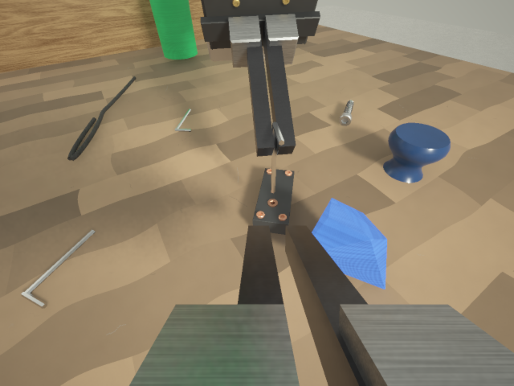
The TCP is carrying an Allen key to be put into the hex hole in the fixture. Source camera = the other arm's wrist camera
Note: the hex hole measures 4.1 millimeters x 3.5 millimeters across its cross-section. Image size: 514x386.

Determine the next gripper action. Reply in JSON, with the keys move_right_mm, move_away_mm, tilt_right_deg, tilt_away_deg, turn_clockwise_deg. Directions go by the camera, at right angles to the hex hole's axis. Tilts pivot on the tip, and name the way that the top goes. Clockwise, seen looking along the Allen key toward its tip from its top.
{"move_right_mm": 0.1, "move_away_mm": 1.7, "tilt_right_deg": 0, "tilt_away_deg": -2, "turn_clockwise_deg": 17}
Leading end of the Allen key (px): (272, 191)
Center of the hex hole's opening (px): (272, 202)
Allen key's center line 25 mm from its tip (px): (273, 166)
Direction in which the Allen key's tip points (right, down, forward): [0.02, 0.72, 0.70]
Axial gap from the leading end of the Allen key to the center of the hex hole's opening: 14 mm
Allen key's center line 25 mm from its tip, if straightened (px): (273, 167)
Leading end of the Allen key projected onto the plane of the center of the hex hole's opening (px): (272, 204)
